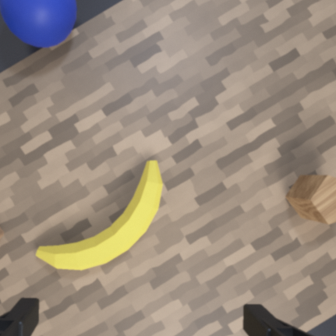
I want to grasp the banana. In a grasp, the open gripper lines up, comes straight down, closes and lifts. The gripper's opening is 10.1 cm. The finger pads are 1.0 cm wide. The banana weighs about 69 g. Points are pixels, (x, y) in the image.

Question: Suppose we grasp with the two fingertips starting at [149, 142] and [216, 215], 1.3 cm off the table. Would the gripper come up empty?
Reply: Yes
